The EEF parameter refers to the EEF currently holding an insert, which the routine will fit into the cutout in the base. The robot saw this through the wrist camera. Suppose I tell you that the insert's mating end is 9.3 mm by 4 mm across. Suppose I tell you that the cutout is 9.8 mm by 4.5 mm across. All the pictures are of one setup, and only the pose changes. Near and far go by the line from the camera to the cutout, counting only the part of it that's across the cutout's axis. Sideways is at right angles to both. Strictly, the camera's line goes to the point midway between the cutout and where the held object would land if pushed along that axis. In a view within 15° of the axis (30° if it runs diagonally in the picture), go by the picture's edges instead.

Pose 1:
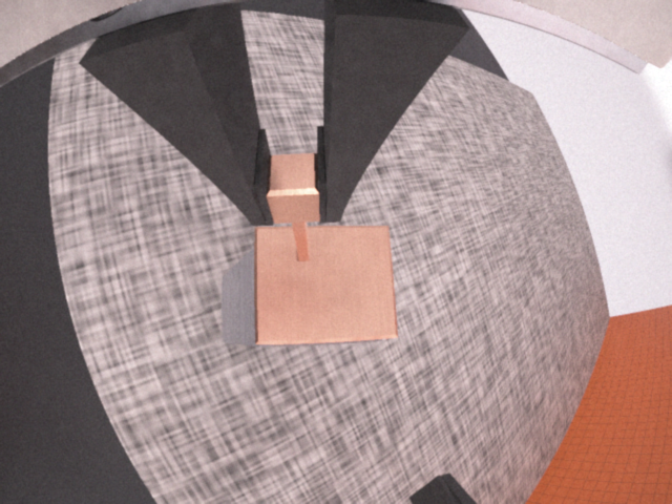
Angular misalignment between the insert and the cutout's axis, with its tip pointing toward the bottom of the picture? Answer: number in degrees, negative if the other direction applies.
7
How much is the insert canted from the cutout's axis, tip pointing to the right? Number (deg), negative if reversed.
5
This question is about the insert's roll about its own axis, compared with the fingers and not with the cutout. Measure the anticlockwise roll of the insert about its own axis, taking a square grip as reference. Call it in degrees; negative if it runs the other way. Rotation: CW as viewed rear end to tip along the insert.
0
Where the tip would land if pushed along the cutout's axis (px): (302,263)

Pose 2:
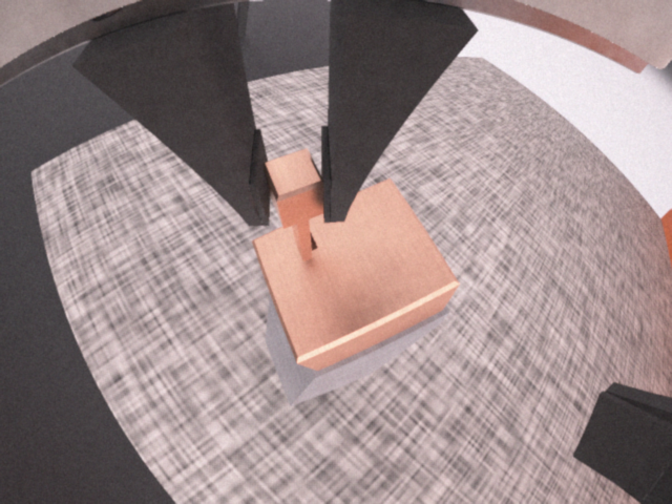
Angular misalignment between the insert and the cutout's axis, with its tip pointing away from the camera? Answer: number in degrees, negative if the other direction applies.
8
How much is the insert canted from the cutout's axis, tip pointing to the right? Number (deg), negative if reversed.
-7
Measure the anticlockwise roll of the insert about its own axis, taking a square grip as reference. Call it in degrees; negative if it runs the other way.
20
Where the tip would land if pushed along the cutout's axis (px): (304,252)

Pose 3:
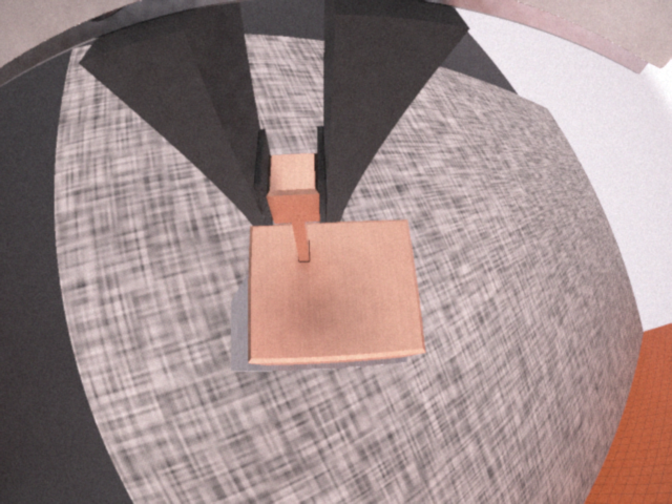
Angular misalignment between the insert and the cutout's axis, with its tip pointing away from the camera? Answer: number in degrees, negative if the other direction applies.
0
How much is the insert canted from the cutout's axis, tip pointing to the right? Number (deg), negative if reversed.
0
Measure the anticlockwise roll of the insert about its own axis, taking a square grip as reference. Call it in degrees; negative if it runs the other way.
0
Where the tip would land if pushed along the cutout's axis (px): (304,250)

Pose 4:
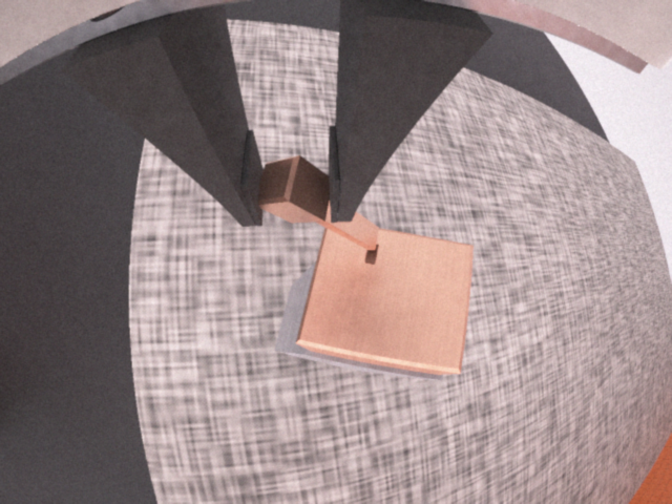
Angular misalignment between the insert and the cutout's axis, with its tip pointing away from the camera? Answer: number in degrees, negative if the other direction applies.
8
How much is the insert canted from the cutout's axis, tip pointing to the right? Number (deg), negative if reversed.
29
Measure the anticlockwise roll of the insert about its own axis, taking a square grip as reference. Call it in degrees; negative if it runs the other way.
-16
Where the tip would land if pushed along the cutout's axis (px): (372,253)

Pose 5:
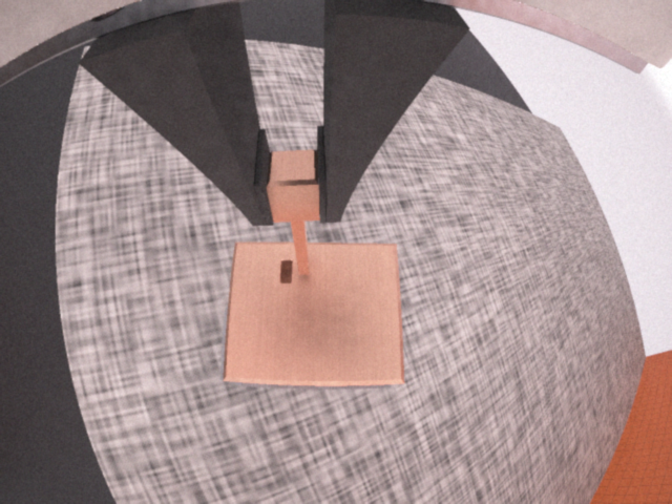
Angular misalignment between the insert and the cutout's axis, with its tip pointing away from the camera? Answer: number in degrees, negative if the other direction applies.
-7
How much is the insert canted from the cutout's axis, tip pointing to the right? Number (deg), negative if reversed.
-2
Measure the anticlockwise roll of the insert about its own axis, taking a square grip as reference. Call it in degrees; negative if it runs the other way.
0
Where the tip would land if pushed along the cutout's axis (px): (304,265)
